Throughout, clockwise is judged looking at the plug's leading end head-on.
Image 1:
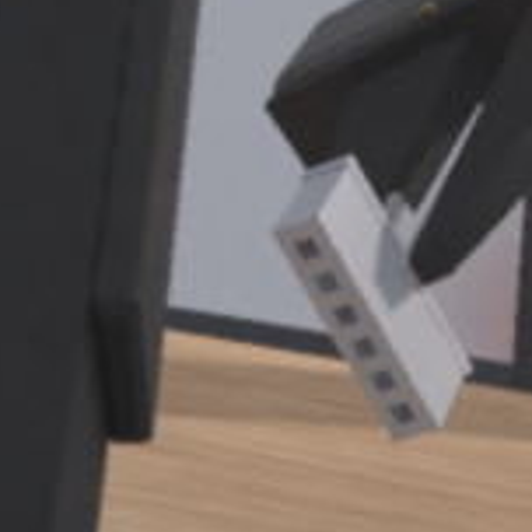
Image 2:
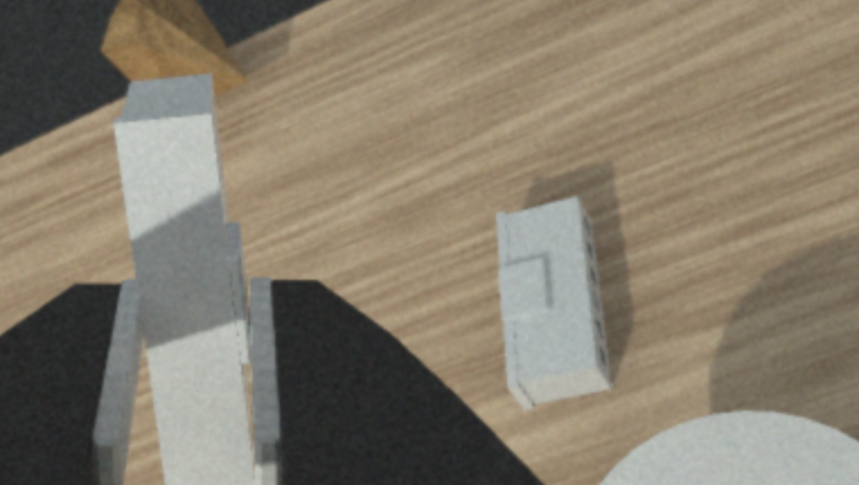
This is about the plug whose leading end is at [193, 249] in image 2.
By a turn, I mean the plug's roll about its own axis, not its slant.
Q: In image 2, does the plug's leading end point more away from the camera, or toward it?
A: away
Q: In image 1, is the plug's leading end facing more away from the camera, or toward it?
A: toward
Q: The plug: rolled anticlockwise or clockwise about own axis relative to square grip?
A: clockwise
